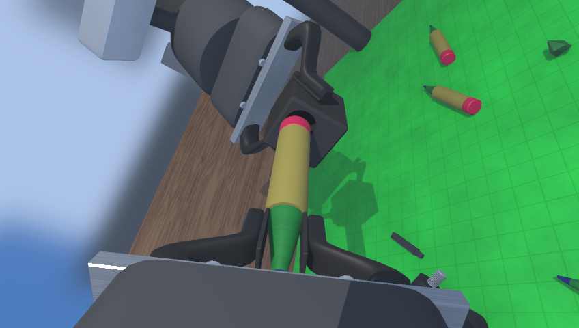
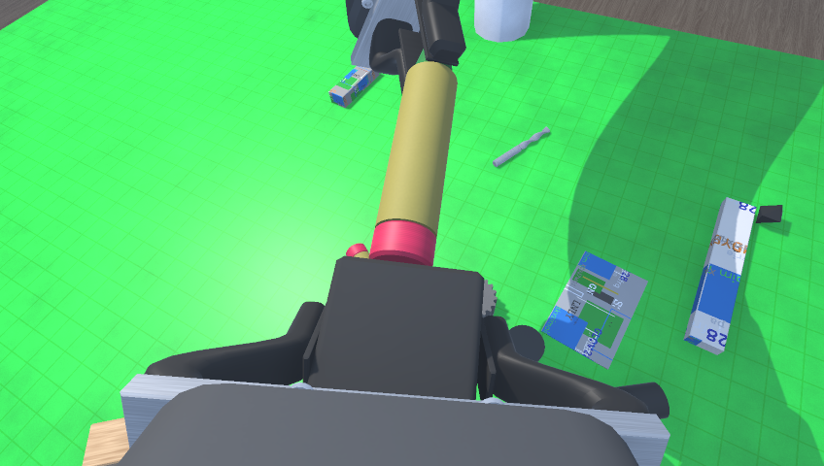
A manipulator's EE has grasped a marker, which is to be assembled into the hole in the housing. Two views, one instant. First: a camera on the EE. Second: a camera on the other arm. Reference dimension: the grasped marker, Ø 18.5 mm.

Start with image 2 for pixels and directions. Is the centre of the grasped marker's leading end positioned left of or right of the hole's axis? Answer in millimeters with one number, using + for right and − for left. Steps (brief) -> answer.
Leading end at x=400, y=266, hole at x=390, y=276
Gap along the axis ≈ 2.6 mm
Pushed straight in, it lands at x=398, y=275
Its miss has a component of 7.8 px right
Scale that way ≈ 3.52 px/mm
Offset = 7.8 / 3.52 = 2.2 mm
So: 2.2

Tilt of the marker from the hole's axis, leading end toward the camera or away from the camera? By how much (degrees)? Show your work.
Leading end at x=400, y=266
50 mm back along its center line: x=423, y=128
If it were straight, that would be at x=422, y=127
The difference has a component of 0.2 px away from the camera
At about 1.92 px/mm, that's 0.2 / 1.92 = 0.1 mm
Its rear end leans asin(0.1 / 50) = 0° that way
So: 0°

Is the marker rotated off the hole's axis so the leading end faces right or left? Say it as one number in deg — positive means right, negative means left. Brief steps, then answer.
Leading end at x=400, y=266
50 mm back along its center line: x=423, y=128
If it were straight, that would be at x=422, y=127
The difference has a component of 0.9 px right
At about 2.99 px/mm, that's 0.9 / 2.99 = 0.3 mm
Its rear end leans asin(0.3 / 50) = 0° that way
So: 0

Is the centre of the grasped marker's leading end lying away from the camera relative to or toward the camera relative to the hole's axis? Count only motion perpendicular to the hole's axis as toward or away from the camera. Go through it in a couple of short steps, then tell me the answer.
Image 2: leading end at x=400, y=266, hole at x=390, y=276
Image 1: leading end at x=295, y=128, hole at x=300, y=124
Let g be the gap along the axis, d the offset away from image 2's camera, and s the offset to the right in image 2
s ≈ 2.2 mm
In image 2 it looks 3.2 mm out along the axis: 0.95 g - 0.33 d = 3.2
In image 1 it looks -2.7 mm across the axis (right is positive): 0.94 d - 0.35 s = -2.7
Solving: g = 2.7 mm, d = -2.1 mm
So: toward
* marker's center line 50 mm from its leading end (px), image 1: x=289, y=184
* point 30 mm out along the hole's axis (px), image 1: x=297, y=153
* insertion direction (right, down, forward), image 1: [0.07, -0.61, 0.79]
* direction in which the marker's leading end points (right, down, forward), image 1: [0.07, -0.61, 0.79]
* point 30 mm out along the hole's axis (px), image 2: x=405, y=187
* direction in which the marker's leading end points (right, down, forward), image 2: [-0.15, 0.89, -0.44]
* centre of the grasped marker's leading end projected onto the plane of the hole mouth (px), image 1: x=295, y=126
